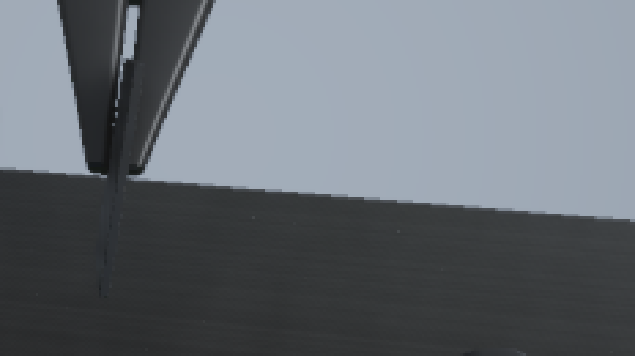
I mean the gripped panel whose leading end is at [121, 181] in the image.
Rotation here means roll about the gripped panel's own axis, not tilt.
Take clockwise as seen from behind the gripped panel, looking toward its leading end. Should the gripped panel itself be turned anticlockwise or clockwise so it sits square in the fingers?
clockwise
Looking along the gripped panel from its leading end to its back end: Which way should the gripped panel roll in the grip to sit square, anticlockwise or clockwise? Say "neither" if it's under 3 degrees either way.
anticlockwise
